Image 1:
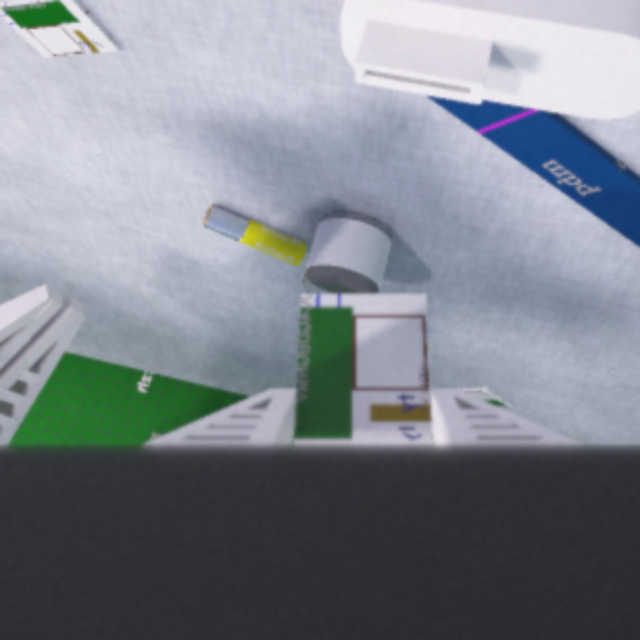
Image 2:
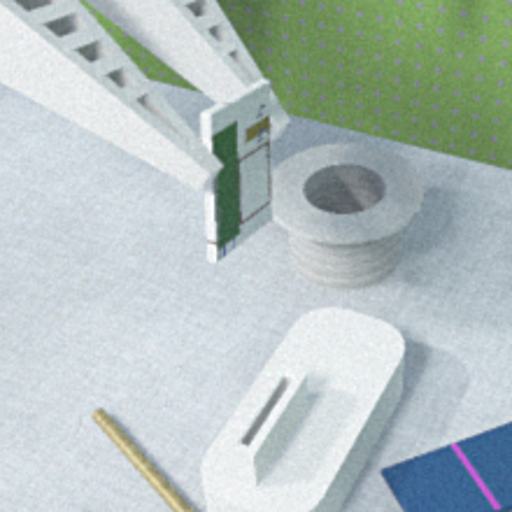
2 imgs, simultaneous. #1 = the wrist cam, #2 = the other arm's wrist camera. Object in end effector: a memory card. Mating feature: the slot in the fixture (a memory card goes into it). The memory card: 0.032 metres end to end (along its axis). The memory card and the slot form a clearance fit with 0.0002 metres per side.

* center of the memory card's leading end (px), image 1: (363, 295)
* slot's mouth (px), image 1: (417, 83)
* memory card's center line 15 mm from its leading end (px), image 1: (363, 370)
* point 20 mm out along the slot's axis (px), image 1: (399, 156)
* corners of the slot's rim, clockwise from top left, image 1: (365, 70), (471, 89), (470, 95), (365, 77)
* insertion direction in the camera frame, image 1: [0.23, -0.83, 0.51]
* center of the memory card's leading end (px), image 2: (241, 240)
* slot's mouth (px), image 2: (267, 408)
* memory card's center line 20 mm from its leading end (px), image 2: (238, 152)
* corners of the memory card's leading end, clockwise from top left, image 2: (207, 262), (263, 218), (271, 220), (216, 264)
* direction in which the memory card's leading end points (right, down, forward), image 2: [0.02, 0.87, 0.49]
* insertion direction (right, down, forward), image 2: [0.06, 0.73, 0.68]
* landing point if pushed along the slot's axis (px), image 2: (256, 404)
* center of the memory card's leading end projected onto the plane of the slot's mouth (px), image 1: (418, 75)
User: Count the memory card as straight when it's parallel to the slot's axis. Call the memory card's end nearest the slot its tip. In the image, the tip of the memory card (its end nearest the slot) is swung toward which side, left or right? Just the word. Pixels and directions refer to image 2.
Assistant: left
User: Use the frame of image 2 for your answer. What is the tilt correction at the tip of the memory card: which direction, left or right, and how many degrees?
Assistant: Right, 3°
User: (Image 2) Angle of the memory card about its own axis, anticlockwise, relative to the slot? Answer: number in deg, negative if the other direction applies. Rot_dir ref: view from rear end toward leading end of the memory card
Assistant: -1
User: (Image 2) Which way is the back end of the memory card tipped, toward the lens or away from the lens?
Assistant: Away from the lens
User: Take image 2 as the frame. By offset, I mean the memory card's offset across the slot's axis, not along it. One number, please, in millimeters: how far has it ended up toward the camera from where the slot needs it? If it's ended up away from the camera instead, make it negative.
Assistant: -1.5 mm
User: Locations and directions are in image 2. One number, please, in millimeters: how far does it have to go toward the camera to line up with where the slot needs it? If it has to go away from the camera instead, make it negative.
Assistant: +1.5 mm
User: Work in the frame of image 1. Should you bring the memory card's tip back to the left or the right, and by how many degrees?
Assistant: The right, 13°
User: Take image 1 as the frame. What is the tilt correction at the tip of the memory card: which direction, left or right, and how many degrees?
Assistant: Right, 13°
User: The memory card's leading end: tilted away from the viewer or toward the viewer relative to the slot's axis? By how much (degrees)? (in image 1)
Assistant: 6 degrees away
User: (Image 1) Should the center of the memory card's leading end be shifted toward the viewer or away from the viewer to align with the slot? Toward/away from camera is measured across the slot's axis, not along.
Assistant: away
